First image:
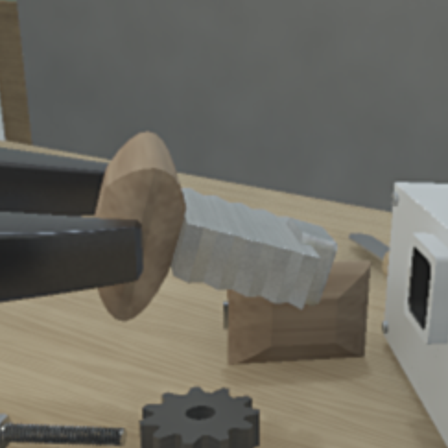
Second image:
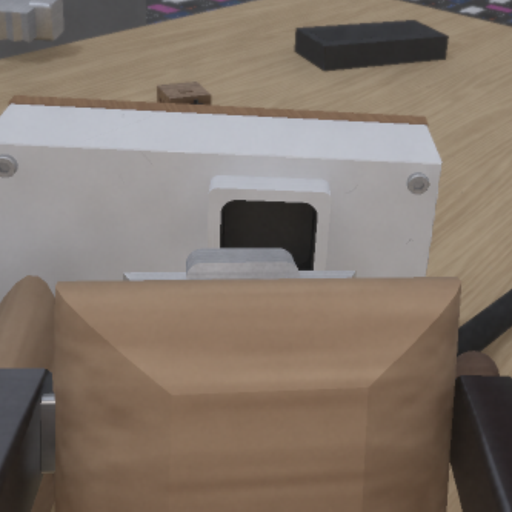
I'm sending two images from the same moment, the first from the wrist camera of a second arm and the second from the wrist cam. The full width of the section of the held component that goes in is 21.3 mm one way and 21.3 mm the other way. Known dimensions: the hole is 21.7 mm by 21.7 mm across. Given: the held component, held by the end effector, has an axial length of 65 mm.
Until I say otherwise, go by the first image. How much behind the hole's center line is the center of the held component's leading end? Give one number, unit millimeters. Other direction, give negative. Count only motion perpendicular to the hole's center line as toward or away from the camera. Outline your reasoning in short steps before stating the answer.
The first image: tip at [320, 266], hole at [418, 287]
The second image: tip at [238, 298], hole at [267, 243]
Let g be the gap along the axis, d the offset away from the first image's camera, and s the offset downward in the first image
s ≈ -6.8 mm
In the first image it looks 30.9 mm out along the axis: 0.96 g + 0.28 d = 30.9
In the second image it looks -5.6 mm across the axis (right is positive): -0.95 d + 0.3 s = -5.6
Solving: g = 31.1 mm, d = 3.7 mm
=> 3.7

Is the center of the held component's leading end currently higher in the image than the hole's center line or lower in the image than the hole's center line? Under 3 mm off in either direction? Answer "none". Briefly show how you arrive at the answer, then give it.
Tip at [320, 266], hole at [418, 287]
Gap along the axis ≈ 31.2 mm
Pushed straight in, it lands at [415, 266]
Its miss has a component of 21.0 px toward the top of the picture
Scale that way ≈ 3.11 px/mm
Offset = 21.0 / 3.11 = 6.8 mm
=> higher

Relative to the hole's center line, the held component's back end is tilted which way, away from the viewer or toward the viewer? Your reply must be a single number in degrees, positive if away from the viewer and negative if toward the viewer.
-11

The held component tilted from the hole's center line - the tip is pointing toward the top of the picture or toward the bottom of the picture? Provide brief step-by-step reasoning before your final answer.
Tip at [320, 266]
50 mm back along its center line: [156, 223]
If it were straight, that would be at [151, 265]
The difference has a component of 40.7 px toward the top of the picture
At about 3.48 px/mm, that's 40.7 / 3.48 = 11.7 mm
Its back end leans asin(11.7 / 50) = 14° that way, so its tip points toward the bottom of the picture
=> down

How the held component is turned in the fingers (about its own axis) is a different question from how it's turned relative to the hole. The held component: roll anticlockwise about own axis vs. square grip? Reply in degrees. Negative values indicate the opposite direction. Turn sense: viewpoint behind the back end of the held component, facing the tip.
1
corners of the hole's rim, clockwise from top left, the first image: [413, 245], [431, 265], [425, 331], [407, 307]
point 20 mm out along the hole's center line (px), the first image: [357, 287]
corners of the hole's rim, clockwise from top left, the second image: [223, 201], [316, 205], [310, 283], [221, 280]
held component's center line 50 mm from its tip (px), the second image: [259, 406]
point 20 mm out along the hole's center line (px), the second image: [266, 290]
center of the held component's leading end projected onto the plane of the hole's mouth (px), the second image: [244, 223]
